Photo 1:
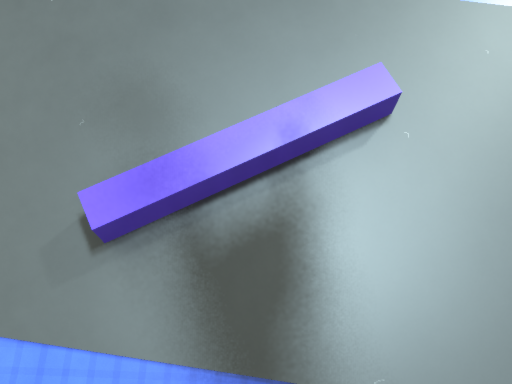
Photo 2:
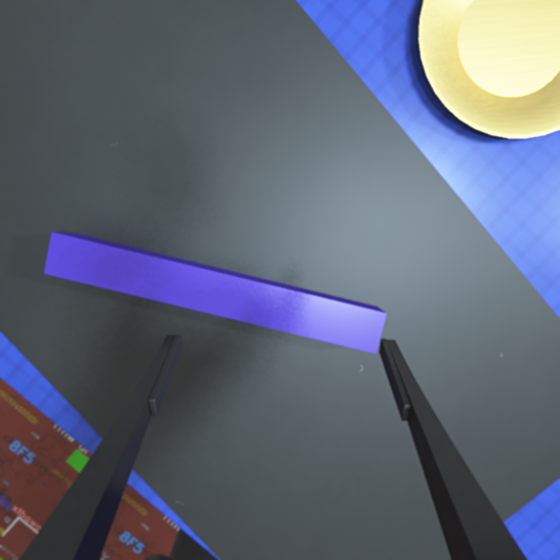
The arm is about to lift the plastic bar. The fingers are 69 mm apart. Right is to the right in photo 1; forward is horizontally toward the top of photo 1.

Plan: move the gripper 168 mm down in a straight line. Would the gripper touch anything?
Yes
